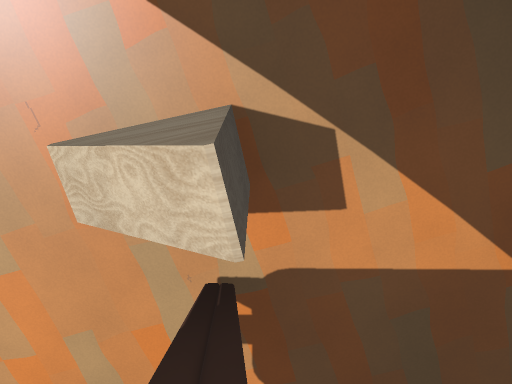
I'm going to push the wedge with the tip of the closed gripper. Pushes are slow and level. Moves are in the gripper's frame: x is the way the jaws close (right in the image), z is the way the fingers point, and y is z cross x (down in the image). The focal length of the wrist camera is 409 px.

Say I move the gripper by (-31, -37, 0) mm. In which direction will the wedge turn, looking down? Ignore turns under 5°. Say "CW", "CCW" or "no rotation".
CW

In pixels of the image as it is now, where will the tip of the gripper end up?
(120, 190)

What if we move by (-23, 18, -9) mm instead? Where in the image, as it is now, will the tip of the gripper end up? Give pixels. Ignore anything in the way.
(152, 347)

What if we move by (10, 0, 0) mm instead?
(247, 289)

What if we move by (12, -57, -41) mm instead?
(247, 170)
